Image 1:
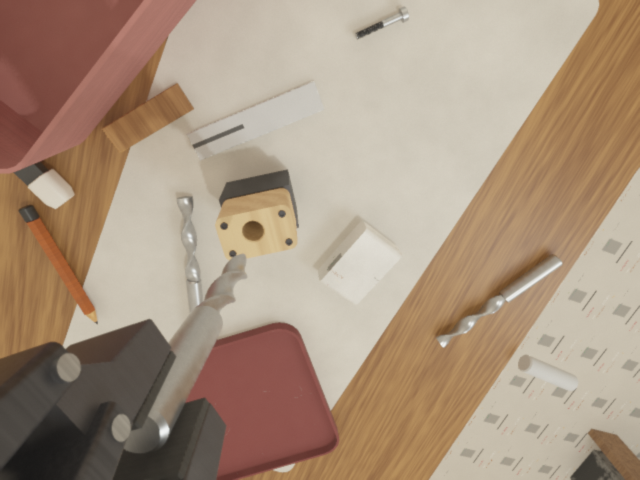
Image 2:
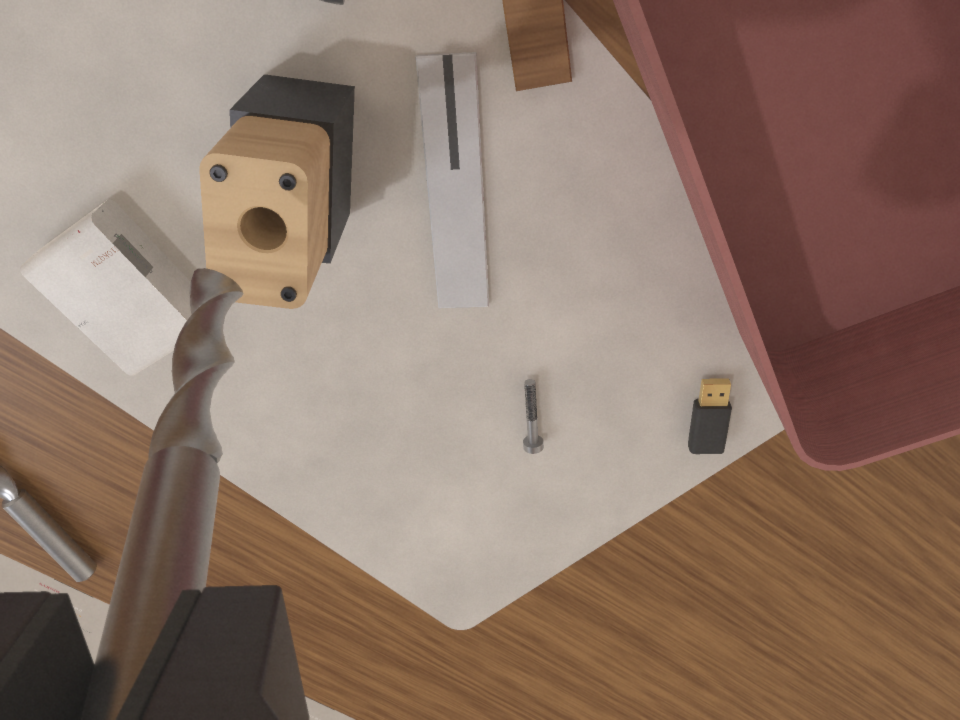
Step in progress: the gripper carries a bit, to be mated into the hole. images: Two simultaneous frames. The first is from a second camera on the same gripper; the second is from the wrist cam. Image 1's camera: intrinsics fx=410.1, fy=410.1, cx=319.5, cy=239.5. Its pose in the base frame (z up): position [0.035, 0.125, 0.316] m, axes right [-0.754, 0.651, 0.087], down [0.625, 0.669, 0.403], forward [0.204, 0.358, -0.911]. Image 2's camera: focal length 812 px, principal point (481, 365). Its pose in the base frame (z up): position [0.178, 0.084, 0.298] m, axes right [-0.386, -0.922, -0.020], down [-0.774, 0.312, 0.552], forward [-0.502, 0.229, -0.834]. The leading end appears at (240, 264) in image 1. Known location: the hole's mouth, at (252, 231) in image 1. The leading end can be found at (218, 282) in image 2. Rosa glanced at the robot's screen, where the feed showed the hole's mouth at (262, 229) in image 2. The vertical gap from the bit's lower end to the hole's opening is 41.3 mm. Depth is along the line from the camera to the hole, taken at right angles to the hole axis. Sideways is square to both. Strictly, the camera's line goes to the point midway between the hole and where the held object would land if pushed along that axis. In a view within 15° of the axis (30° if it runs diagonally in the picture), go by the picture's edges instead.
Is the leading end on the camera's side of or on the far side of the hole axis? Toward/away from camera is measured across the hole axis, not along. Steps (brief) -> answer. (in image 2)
Image 2: leading end at (218, 282), hole at (262, 229)
Image 1: leading end at (240, 264), hole at (252, 231)
Let g be the gap along the axis, d the offset away from image 2's camera, and s the offset to the right in image 2
s ≈ -2.7 mm
In image 2 it looks 16.9 mm out along the axis: 0.48 g + 0.88 d + 0.01 s = 16.9
In image 1 it looks -3.6 mm across the axis (right is positive): 1.0 d + 0.09 s = -3.6
Solving: g = 41.4 mm, d = -3.4 mm
Answer: Camera's side
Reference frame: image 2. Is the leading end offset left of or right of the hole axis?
Left
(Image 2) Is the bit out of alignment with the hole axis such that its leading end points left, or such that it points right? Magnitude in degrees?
Left, 9 deg
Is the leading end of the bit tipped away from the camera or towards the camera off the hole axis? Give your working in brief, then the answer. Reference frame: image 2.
If it were straight, the bit would be seen about 33° from end-on
It's seen about 27° from end-on
Its back end leans 33 - 27 = 6° towards the camera, so its leading end points away from the camera
Answer: Away
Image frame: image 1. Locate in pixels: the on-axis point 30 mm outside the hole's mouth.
(249, 252)
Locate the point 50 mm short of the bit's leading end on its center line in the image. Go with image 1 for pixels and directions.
(219, 298)
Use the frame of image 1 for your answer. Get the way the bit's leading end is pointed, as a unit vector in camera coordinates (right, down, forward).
[-0.02, -0.22, 0.97]
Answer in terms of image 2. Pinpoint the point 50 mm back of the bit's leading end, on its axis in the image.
(196, 398)
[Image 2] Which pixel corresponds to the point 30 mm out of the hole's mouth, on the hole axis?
(234, 277)
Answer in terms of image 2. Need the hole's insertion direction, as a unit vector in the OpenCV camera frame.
[0.02, -0.55, 0.83]
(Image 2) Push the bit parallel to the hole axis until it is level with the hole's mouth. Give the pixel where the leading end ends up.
(259, 216)
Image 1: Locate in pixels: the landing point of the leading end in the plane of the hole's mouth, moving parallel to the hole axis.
(246, 233)
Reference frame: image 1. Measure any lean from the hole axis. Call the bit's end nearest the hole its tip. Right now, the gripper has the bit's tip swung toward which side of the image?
Right
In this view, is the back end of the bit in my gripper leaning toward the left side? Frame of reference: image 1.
Yes
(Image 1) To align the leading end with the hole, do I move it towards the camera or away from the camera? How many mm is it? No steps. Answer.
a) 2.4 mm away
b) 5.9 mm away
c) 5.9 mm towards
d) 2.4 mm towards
d
